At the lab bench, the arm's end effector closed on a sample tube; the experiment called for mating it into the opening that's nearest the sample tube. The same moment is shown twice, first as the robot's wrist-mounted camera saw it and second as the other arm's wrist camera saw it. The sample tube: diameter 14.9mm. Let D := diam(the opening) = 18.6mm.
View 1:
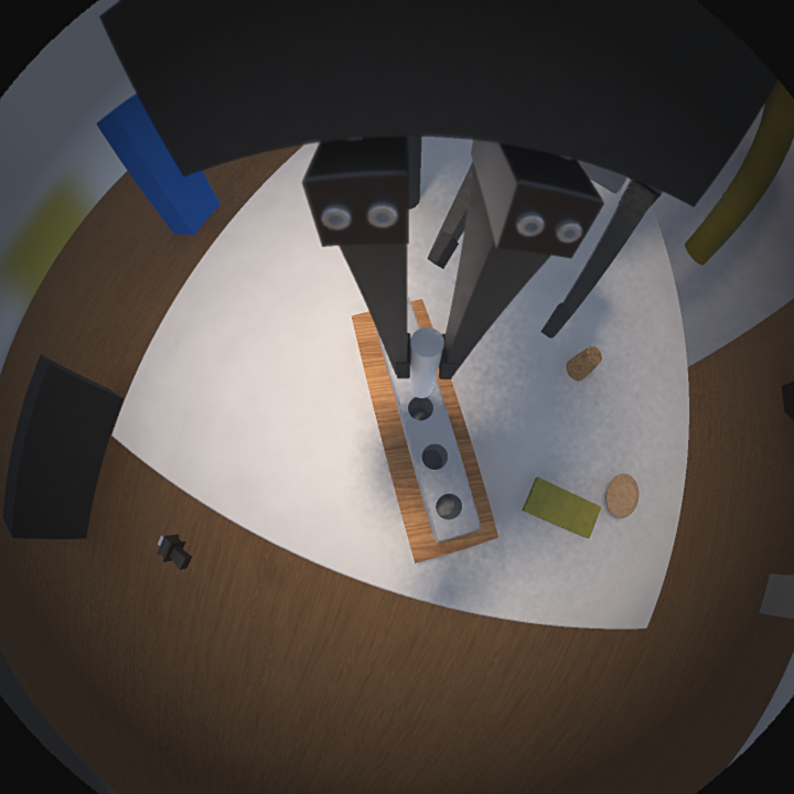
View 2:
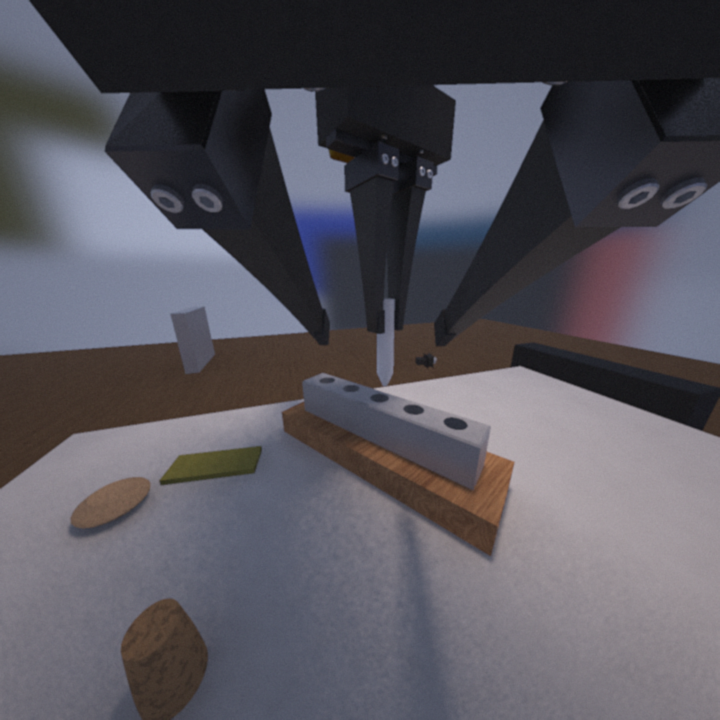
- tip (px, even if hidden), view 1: x=420, y=392
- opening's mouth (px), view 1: x=420, y=408
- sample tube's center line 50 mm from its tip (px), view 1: x=424, y=366
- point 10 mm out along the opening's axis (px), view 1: x=421, y=404
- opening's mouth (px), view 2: x=379, y=397
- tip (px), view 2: x=384, y=385
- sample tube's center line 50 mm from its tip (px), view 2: x=385, y=333
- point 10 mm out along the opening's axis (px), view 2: x=379, y=388
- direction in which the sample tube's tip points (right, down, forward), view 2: [0.02, 0.96, 0.29]
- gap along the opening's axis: 15.4 mm
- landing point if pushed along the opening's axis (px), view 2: x=384, y=400
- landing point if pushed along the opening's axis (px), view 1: x=419, y=399
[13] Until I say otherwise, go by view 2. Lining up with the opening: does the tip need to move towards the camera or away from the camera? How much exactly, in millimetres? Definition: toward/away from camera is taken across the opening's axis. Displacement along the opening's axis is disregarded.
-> away, 4.6 mm
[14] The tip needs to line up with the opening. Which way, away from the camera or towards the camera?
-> away
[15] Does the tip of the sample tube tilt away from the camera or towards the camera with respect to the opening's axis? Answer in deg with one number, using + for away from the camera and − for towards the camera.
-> -1
